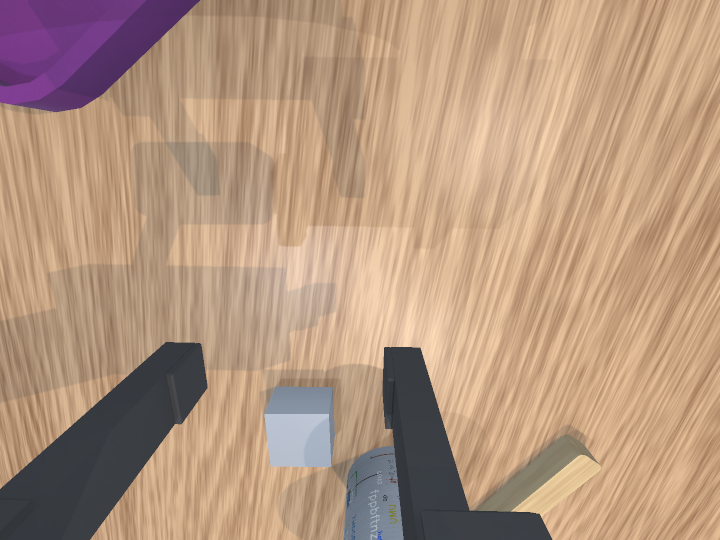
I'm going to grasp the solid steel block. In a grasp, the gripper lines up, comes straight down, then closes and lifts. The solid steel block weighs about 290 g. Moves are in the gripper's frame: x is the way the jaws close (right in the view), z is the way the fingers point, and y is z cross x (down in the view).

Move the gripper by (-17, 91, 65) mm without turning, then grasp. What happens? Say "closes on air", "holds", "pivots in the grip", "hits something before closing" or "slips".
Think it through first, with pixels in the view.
Open fingertips: (246, 432) and (343, 434)
Their height above the table: 22 mm
Way in: clear.
The fingers overlap it by 3 mm from their tips.
Width at the pads: 37 mm
Once gripped, the pads press on it head-on.
Weight: about 290 g
Center of mass: (302, 425), 3 mm horizontally from the middle of where it's gripped
The pads can hold that.
Answer: holds

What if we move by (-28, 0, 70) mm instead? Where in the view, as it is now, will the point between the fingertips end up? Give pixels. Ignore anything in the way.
(269, 289)

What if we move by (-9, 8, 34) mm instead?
(290, 337)
